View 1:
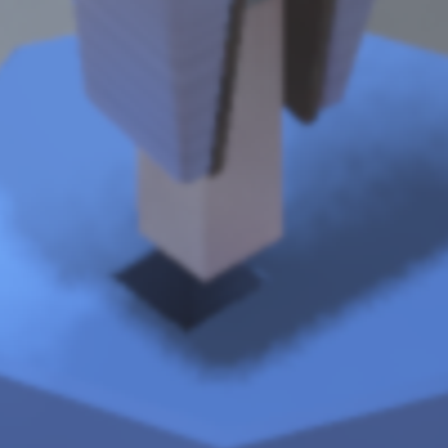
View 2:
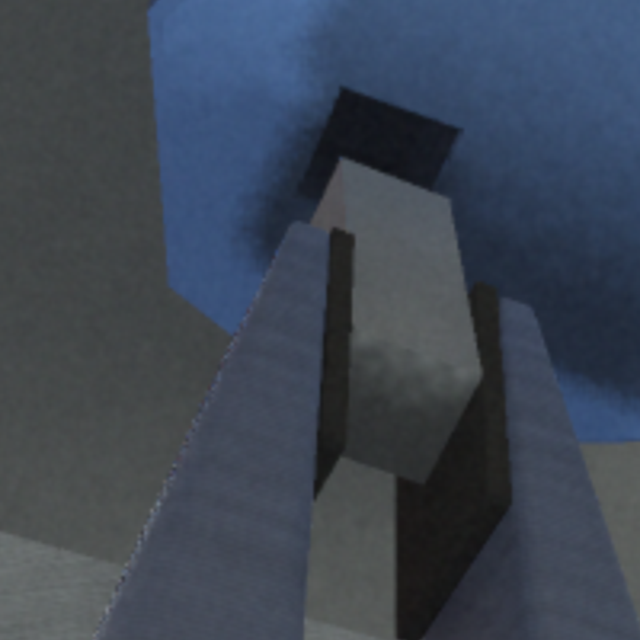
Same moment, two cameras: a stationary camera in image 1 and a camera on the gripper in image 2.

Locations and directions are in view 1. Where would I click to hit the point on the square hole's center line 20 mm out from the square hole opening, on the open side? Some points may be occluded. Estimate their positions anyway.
[191, 145]
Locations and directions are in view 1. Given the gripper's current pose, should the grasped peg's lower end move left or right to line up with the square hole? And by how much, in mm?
left, 2.3 mm
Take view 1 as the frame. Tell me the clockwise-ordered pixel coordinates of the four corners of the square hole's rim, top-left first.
[110, 274], [192, 225], [268, 279], [186, 330]
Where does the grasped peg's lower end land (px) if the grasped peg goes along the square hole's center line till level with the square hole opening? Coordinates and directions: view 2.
[369, 188]
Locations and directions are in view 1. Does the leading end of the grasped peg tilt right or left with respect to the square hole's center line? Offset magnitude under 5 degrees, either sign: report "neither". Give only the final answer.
neither
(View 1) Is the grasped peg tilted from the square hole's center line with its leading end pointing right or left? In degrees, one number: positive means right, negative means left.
+2
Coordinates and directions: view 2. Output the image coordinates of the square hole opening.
[377, 163]
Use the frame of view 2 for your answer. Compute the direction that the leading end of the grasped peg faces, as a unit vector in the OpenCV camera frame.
[-0.06, -0.45, 0.89]
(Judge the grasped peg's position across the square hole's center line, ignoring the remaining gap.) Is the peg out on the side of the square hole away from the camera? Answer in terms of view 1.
No
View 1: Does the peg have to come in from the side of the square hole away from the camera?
No
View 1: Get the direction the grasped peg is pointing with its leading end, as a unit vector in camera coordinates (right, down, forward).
[-0.01, 0.78, 0.63]
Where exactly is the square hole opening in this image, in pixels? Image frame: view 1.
[189, 277]
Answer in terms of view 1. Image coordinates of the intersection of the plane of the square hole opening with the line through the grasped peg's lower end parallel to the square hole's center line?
[208, 288]
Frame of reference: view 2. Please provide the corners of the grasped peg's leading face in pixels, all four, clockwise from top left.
[341, 157], [448, 198], [400, 293], [295, 254]
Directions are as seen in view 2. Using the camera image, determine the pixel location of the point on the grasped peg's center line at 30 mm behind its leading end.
[386, 380]
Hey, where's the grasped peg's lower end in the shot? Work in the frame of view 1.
[210, 234]
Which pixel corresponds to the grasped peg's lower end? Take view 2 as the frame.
[371, 226]
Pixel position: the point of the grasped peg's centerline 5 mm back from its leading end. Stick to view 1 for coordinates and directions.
[209, 200]
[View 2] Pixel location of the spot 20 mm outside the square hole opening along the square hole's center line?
[385, 257]
